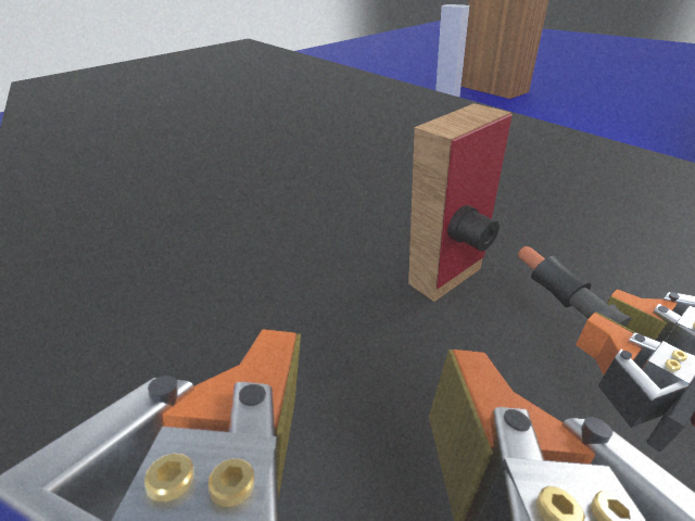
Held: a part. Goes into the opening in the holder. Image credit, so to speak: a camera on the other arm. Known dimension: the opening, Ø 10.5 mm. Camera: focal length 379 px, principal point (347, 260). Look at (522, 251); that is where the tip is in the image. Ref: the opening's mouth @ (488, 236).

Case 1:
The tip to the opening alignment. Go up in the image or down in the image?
Down

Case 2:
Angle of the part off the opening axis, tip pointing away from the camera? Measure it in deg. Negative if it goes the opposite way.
6

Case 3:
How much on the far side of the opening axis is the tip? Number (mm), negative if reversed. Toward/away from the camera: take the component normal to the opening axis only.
1.4

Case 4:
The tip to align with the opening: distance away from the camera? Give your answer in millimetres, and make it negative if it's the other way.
-1.4

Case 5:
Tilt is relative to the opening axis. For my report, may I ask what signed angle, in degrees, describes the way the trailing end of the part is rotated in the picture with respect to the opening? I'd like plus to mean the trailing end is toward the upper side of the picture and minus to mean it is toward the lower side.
-12°

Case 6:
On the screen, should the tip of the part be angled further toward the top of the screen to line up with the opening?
No

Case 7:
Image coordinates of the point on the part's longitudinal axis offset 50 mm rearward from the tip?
(585, 301)

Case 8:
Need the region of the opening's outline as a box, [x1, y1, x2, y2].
[484, 229, 493, 243]

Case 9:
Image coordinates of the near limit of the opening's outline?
(486, 235)

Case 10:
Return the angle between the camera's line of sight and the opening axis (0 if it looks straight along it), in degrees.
66°

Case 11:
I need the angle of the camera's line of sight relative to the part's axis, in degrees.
65°

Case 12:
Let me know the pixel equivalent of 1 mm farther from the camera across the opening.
0.6

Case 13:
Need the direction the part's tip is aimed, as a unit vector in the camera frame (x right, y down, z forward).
[-0.44, -0.62, 0.65]

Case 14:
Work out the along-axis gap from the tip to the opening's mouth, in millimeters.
25.6 mm

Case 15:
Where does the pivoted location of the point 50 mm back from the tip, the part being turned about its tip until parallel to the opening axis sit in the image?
(598, 288)

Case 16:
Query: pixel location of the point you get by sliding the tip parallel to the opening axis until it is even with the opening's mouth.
(490, 235)
